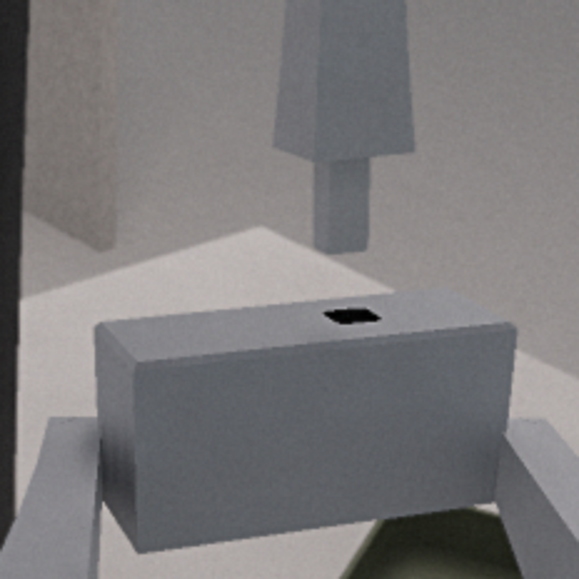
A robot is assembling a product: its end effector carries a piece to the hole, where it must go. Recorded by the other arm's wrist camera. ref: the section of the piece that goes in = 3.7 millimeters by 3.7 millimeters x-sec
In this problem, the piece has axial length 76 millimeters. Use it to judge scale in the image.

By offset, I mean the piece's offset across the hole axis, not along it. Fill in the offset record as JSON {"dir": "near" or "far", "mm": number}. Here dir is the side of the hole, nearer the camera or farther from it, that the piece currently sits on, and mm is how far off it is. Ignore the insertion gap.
{"dir": "near", "mm": 2.7}

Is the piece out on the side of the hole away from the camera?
No

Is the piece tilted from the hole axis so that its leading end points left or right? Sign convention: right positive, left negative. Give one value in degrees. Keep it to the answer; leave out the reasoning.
2

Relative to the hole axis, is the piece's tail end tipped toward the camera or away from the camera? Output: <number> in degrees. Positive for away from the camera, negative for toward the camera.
1

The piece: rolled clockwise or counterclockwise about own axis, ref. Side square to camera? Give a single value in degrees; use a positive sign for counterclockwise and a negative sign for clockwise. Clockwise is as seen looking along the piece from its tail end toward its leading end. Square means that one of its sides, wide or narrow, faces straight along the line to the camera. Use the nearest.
24
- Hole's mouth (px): (352, 315)
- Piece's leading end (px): (340, 248)
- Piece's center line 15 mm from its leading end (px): (343, 46)
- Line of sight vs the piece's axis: 77°
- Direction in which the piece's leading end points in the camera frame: [0.04, 0.89, 0.45]
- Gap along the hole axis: 0.0062 m
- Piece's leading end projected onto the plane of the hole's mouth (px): (337, 325)
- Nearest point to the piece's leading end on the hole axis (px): (355, 240)
